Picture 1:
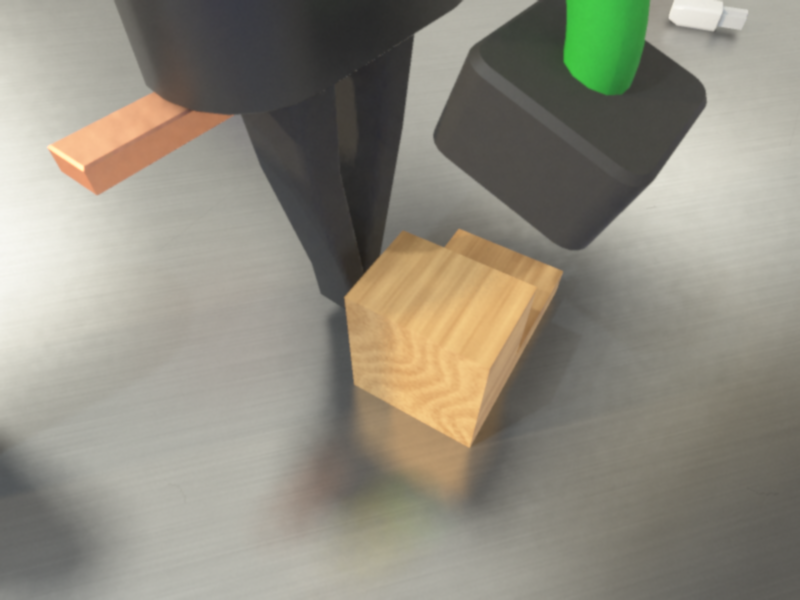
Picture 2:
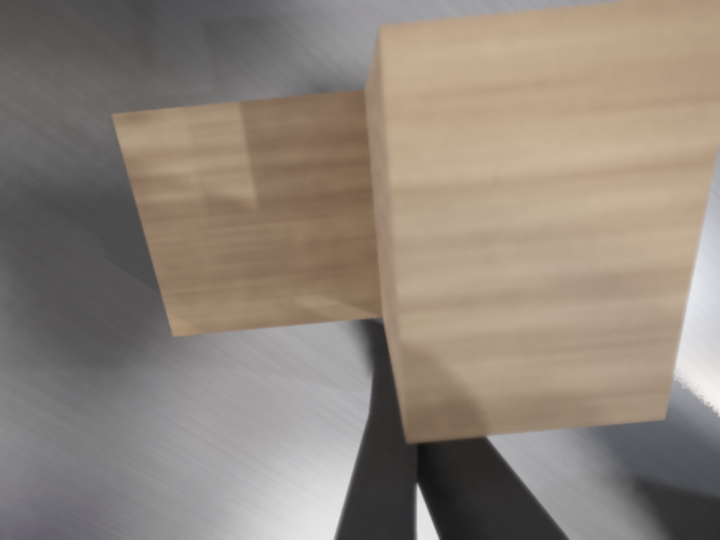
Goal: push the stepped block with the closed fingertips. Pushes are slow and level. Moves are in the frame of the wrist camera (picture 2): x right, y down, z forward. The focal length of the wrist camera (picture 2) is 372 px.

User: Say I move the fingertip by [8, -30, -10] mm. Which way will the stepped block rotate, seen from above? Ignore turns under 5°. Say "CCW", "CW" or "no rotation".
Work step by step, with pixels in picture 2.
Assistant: The push goes from [402, 387] to [448, 256].
In picture 2, it goes mostly up.
The center of mass is at [409, 217]. Projected to the push's height, it's at [401, 208].
The push's line passes right of the center of mass.
Pushing up, right of the center of mass, turns it counterclockwise.
Answer: CCW

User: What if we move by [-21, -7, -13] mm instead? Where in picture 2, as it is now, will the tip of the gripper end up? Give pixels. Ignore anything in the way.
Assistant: [304, 374]
